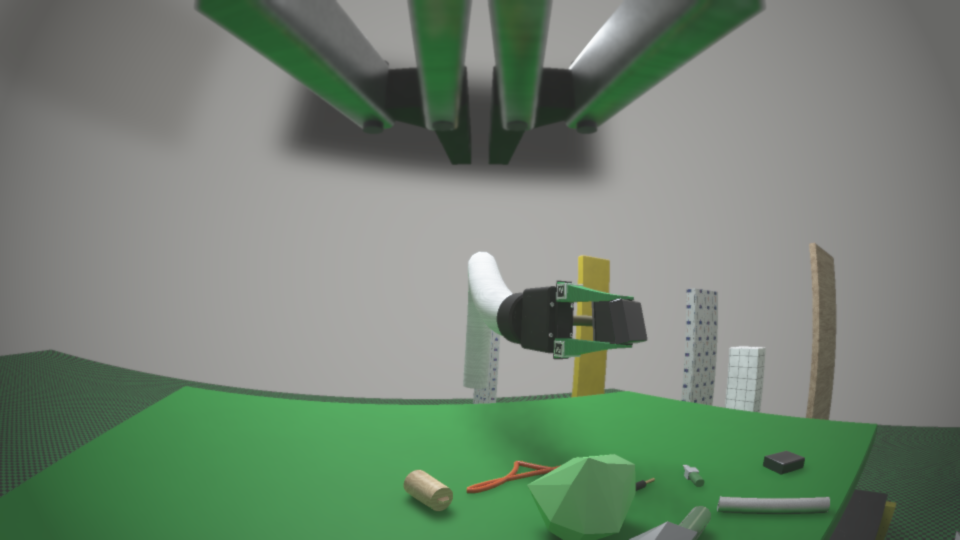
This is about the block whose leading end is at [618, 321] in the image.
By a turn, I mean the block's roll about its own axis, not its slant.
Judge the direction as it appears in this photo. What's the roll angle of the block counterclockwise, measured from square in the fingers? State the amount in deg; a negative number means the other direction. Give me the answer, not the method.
15
